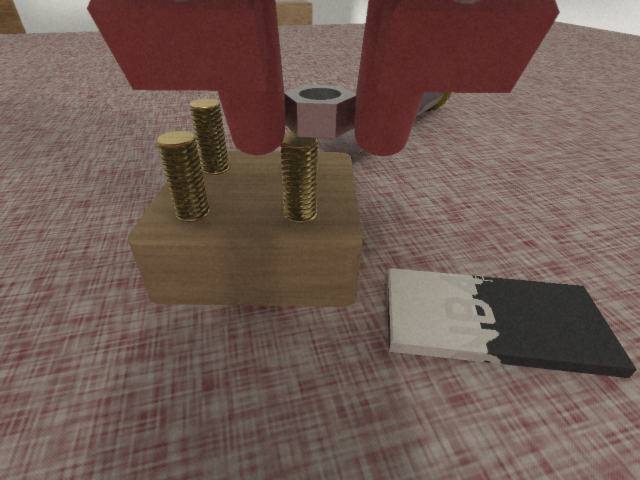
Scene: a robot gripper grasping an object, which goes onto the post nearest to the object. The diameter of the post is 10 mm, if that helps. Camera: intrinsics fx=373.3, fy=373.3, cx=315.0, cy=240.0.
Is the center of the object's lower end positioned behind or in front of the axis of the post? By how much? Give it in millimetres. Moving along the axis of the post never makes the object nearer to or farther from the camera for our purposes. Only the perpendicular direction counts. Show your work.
Bottom at (319, 127), post at (298, 138)
Gap along the axis ≈ 1.8 mm
Pushed straight on, it lands at (319, 133)
Its miss has a component of 4.7 px away from the viewer
Scale that way ≈ 1.44 px/mm
Offset = 4.7 / 1.44 = 3.3 mm
Answer: behind, 3.3 mm
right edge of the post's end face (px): (317, 138)
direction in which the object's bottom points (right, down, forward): [0.00, 0.80, 0.60]
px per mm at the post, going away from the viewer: 1.5
